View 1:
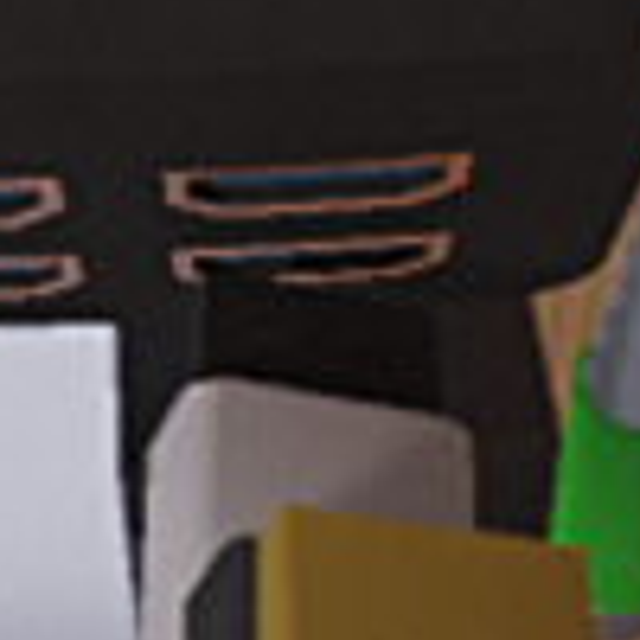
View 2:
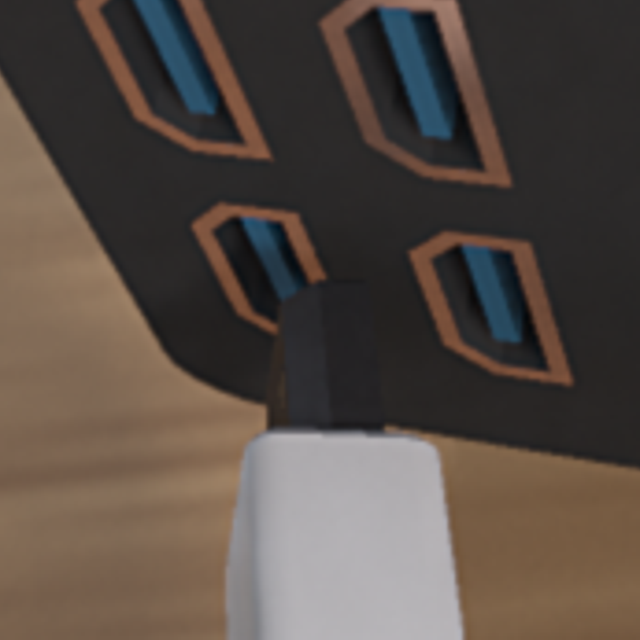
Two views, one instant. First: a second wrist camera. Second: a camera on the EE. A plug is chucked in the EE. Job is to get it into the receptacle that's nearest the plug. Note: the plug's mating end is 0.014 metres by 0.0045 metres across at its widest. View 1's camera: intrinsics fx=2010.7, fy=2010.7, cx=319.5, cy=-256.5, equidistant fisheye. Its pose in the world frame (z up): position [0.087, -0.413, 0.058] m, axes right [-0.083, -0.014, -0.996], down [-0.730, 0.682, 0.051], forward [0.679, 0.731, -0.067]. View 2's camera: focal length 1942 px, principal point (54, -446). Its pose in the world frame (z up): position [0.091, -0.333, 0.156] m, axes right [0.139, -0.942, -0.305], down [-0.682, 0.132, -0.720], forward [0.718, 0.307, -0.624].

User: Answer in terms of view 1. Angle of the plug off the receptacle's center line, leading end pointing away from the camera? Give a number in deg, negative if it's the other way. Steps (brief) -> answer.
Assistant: If it were straight, the plug would be seen about 72° from end-on
It's seen about 55° from end-on
Its back end leans 72 - 55 = 17° nearer to the camera, so its leading end points further from the camera
Answer: 17
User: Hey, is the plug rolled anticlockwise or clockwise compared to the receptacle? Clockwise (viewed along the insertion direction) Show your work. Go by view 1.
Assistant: Across its leading end, its midline runs from (194, 284) to (423, 329)
Matched to the receptacle, that would run from (189, 306) to (431, 308)
So it's rolled about 18° clockwise
Answer: clockwise
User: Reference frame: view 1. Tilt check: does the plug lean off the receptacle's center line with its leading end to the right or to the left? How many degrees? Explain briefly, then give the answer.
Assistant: Leading end at (310, 307)
10 mm back along its center line: (309, 454)
If it were straight, that would be at (324, 473)
The difference has a component of 12.5 px to the left
At about 18.04 px/mm, that's 12.5 / 18.04 = 0.7 mm
Its back end leans asin(0.7 / 10) = 4° that way, so its leading end points to the right
Answer: right, 4 degrees
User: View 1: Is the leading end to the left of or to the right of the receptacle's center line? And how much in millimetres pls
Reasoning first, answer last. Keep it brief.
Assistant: Leading end at (310, 307), receptacle at (311, 262)
Gap along the axis ≈ 4.0 mm
Pushed straight in, it lands at (305, 243)
Its miss has a component of 4.6 px to the left
Scale that way ≈ 16.82 px/mm
Offset = 4.6 / 16.82 = 0.3 mm
Answer: left, 0.3 mm
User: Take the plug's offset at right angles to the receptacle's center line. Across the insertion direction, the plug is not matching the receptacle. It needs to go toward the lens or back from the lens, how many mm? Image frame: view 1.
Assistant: Back from the lens, 3.4 mm.
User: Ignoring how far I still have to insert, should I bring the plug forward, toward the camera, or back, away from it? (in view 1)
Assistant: I should bring it back.
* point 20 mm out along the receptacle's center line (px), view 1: (338, 586)
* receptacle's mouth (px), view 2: (271, 277)
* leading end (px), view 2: (312, 348)
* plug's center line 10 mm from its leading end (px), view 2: (328, 527)
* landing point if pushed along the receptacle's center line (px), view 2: (326, 281)
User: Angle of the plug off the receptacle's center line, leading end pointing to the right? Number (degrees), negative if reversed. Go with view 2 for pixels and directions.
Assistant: -15
